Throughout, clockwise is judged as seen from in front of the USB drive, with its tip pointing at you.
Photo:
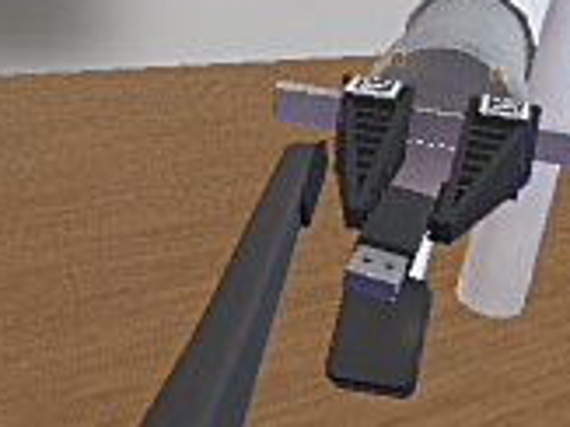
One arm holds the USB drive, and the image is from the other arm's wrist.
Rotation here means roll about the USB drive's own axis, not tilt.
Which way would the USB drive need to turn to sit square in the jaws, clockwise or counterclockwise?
Counterclockwise
